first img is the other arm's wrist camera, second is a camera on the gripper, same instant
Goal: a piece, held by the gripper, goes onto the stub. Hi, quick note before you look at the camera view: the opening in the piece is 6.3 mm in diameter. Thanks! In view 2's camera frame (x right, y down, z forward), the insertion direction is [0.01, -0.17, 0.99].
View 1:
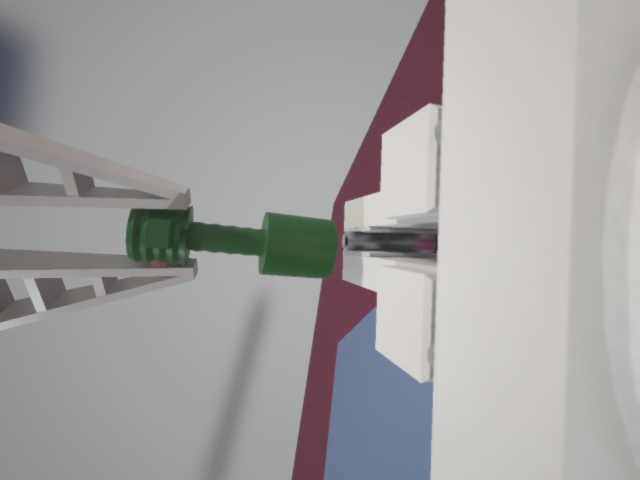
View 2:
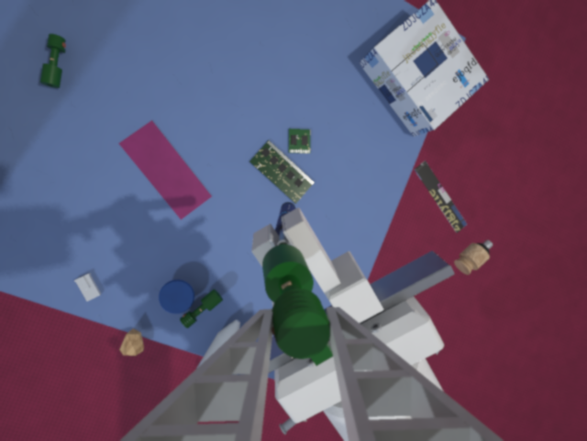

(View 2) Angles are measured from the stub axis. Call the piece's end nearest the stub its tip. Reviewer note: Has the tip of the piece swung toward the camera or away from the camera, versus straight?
The tip has swung 5° toward the camera.

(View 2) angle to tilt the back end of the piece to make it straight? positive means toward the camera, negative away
+5°

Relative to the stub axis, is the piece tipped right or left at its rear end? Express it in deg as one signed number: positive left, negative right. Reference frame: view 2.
-9

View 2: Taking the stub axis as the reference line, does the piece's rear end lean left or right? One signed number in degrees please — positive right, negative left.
9

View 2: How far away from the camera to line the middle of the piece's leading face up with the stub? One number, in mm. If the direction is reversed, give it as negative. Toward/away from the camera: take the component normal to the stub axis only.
-6
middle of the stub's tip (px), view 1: (343, 240)
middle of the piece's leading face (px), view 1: (327, 249)
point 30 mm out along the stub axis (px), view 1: (248, 237)
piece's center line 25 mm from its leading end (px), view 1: (243, 241)
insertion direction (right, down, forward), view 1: [0.99, 0.03, 0.15]
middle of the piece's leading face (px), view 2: (283, 264)
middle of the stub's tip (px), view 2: (283, 247)
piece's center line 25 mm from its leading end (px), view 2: (291, 291)
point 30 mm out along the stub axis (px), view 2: (280, 268)
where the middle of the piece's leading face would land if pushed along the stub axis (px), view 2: (284, 260)
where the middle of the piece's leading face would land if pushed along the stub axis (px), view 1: (347, 249)

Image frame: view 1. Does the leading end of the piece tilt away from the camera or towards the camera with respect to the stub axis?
away

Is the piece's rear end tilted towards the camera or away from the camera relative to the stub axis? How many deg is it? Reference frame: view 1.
9° towards

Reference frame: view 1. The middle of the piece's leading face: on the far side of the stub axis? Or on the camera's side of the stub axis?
camera's side

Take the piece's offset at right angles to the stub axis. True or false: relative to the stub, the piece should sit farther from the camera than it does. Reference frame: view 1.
True
